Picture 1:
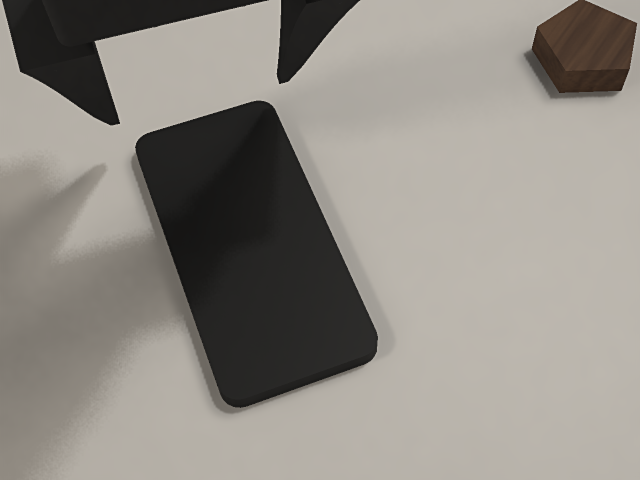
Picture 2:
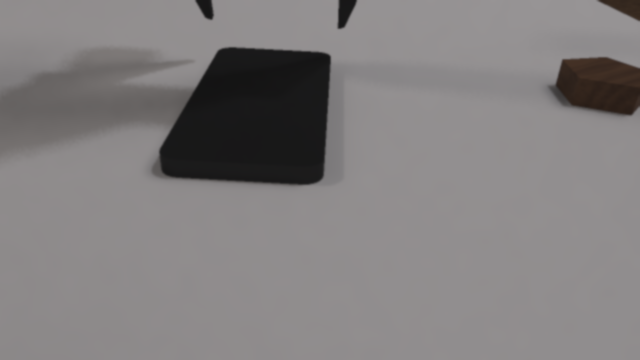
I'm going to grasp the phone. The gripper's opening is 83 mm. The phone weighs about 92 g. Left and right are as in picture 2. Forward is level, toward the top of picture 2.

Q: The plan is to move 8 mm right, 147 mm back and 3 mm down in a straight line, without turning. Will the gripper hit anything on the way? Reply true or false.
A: false
